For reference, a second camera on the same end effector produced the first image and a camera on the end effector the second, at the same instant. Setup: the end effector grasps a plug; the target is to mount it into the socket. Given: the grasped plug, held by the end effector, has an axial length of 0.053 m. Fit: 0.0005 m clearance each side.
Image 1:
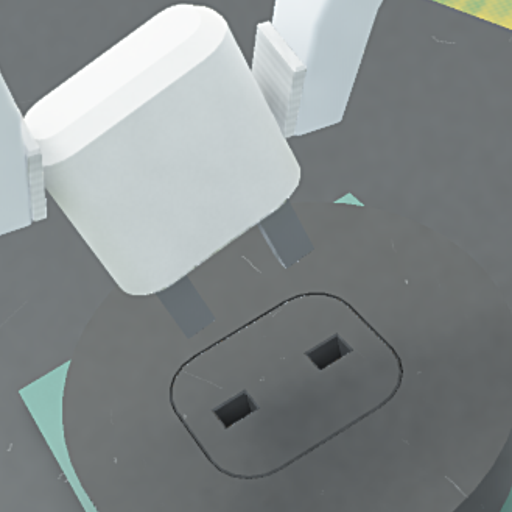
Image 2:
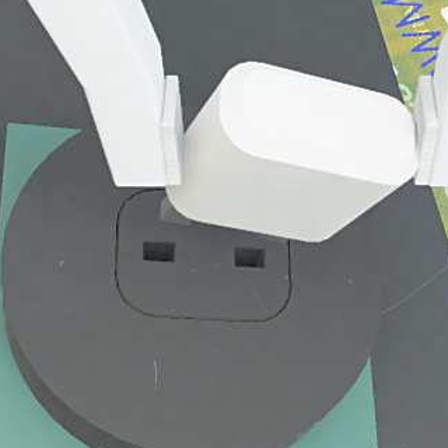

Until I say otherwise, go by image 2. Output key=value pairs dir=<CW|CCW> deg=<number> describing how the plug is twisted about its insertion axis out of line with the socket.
dir=CW deg=3
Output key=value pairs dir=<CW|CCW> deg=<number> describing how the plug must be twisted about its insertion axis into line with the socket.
dir=CCW deg=3
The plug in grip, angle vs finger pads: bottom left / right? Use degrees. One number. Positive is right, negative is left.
-22
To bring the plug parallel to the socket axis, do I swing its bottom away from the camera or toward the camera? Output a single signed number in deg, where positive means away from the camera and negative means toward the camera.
-4
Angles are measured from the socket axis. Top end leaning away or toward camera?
toward
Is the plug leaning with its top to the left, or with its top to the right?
Top to the right
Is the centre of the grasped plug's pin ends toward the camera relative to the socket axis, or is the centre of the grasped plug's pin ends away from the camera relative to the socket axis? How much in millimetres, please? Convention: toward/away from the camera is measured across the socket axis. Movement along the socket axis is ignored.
Toward, 4.0 mm
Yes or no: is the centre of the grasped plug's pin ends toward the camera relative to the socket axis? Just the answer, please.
Yes
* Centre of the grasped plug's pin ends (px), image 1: (247,290)
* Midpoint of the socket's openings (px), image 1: (282,380)
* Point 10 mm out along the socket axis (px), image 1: (273,349)
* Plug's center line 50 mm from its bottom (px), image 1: (120,86)
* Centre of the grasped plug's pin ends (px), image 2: (223,223)
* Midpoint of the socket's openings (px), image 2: (204,254)
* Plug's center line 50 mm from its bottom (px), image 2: (323,124)
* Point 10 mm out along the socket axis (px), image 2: (212,235)
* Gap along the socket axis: 23.9 mm
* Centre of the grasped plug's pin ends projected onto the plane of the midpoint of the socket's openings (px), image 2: (204,270)
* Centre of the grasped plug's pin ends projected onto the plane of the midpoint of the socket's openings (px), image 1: (271,366)
